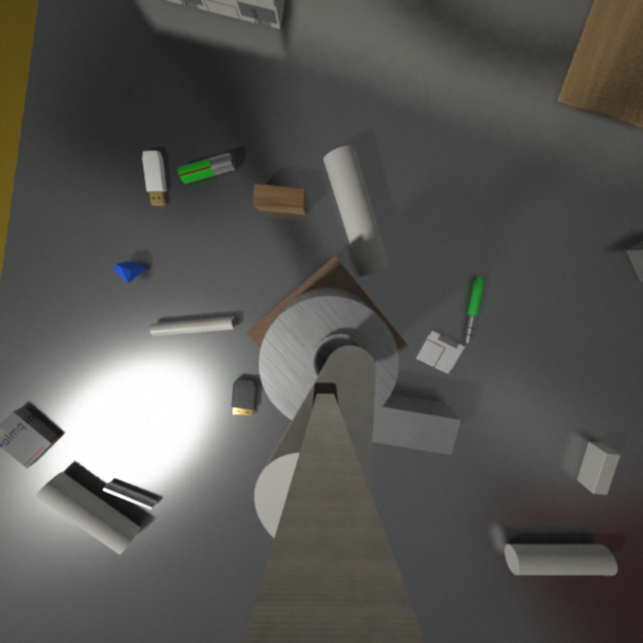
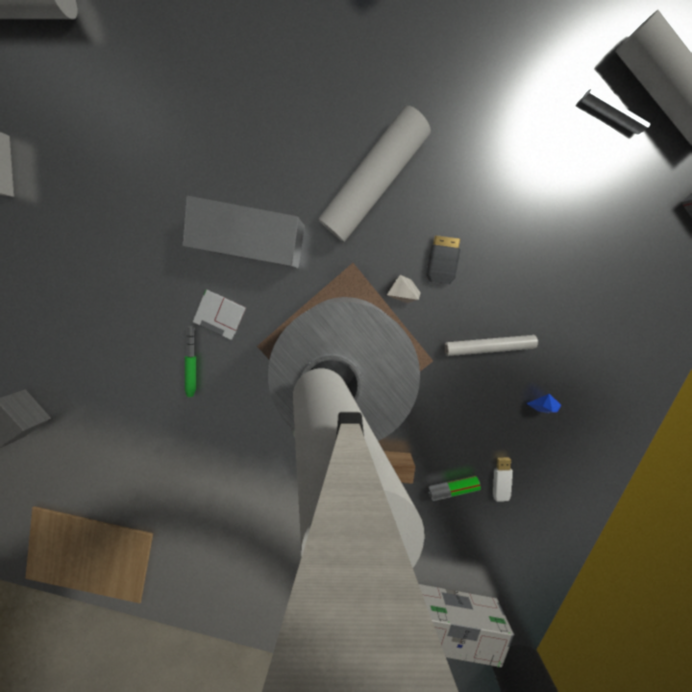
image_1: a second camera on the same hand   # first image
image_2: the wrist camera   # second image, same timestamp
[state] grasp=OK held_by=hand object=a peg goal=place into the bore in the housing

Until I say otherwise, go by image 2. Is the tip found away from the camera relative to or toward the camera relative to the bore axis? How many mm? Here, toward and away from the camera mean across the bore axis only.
Away, 1 mm
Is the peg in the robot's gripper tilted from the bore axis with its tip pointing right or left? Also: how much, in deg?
Left, 10°
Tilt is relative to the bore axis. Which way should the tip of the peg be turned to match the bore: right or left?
Right
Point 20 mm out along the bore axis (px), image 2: x=329, y=397
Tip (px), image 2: x=320, y=394
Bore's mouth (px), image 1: x=340, y=362
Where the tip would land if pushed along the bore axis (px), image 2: x=322, y=386
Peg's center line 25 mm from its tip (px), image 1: x=346, y=384
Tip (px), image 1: x=350, y=369
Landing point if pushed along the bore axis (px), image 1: x=348, y=362
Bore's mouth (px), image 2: x=331, y=386
